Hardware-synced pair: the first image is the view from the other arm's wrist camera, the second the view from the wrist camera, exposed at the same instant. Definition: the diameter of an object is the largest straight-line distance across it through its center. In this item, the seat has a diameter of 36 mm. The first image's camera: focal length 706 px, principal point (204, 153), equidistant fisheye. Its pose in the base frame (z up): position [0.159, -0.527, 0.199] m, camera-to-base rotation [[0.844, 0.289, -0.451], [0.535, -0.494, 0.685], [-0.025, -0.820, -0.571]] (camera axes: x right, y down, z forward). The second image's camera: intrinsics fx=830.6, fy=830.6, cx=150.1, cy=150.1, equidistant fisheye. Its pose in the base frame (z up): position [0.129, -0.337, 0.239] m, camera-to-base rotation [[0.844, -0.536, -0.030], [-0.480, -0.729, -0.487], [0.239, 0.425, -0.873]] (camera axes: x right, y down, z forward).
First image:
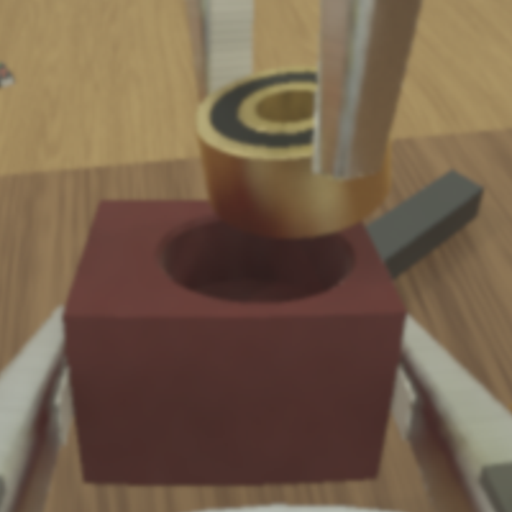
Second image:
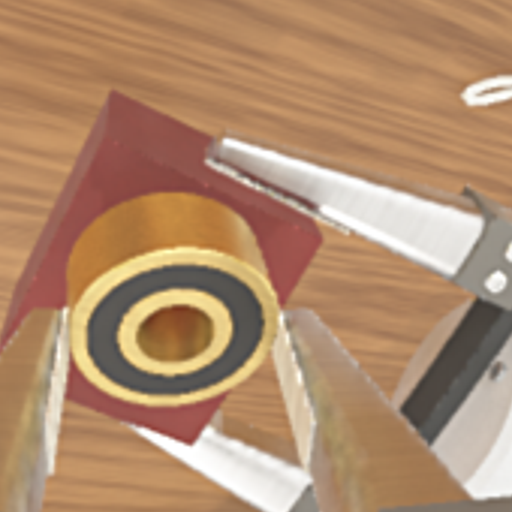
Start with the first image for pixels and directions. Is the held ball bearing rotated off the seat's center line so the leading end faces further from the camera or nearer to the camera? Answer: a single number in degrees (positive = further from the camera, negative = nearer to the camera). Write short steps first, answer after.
If it were straight, the held ball bearing would be seen about 69° from end-on
It's seen about 57° from end-on
Its back end leans 69 - 57 = 12° nearer to the camera, so its leading end points further from the camera
=> 12
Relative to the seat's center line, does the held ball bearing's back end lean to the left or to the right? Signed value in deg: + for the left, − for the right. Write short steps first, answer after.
Leading end at (299, 181)
10 mm back along its center line: (294, 135)
If it were straight, that would be at (301, 131)
The difference has a component of 7.2 px to the left
At about 5.38 px/mm, that's 7.2 / 5.38 = 1.3 mm
Its back end leans asin(1.3 / 10) = 7° that way, so its leading end points to the right
=> 7
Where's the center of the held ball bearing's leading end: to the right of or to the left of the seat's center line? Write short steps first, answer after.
Leading end at (299, 181), seat at (255, 251)
Gap along the axis ≈ 12.2 mm
Pushed straight in, it lands at (296, 239)
Its miss has a component of 39.6 px to the right
Scale that way ≈ 5.15 px/mm
Offset = 39.6 / 5.15 = 7.7 mm
=> right
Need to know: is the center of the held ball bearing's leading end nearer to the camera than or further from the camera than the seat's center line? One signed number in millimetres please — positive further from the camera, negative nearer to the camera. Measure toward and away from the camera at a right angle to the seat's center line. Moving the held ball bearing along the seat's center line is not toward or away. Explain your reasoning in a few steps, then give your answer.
The first image: leading end at (299, 181), seat at (255, 251)
The second image: leading end at (164, 274), seat at (167, 291)
Let g be the gap along the axis, d the offset away from the first image's camera, and s the offset to the right in the first image
s ≈ 7.7 mm
In the first image it looks 13.6 mm out along the axis: 0.89 g + 0.46 d - 0.01 s = 13.6
In the second image it looks -0.3 mm across the axis (right is positive): -0.8 d + 0.6 s = -0.3
Solving: g = 12.2 mm, d = 6.1 mm
=> 6.1
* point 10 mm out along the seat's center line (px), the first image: (257, 203)
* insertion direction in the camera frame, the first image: [0.00, 0.94, 0.33]
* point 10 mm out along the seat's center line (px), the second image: (169, 315)
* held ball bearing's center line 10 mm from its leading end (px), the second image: (171, 310)
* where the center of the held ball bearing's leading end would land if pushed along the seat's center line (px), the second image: (162, 247)
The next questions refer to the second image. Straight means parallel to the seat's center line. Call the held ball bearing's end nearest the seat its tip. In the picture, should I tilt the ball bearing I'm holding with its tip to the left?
No
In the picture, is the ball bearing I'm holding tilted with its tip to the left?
Yes
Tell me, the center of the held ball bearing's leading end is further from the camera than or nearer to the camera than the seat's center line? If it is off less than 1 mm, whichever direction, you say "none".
nearer
